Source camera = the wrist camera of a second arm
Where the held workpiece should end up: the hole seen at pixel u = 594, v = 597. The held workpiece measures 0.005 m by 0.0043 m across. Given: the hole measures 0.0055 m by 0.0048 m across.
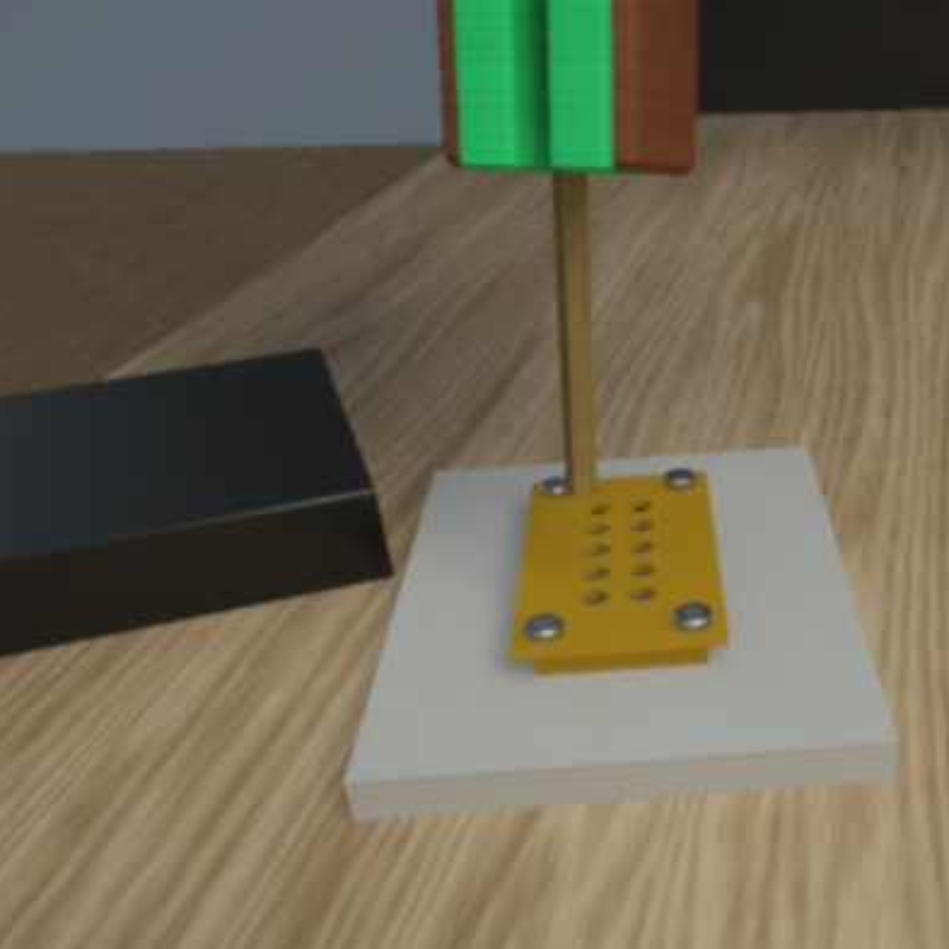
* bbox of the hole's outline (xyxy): [580, 589, 608, 604]
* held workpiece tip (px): [581, 495]
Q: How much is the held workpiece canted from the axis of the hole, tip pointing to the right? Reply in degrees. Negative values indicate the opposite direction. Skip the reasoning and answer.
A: -4.3
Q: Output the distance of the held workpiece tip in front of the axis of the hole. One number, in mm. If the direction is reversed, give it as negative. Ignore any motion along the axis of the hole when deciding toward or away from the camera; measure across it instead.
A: 2.8
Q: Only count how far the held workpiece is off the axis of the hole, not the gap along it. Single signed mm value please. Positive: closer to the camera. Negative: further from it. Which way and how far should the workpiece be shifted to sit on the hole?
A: -2.8
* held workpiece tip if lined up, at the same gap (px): [582, 487]
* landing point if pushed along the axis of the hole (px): [594, 605]
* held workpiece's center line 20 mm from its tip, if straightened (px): [567, 372]
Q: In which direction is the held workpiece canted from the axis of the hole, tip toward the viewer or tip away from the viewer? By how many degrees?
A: 4.1 degrees toward
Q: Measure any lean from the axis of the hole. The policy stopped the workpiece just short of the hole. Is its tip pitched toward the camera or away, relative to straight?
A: Its tip is pitched toward the camera.
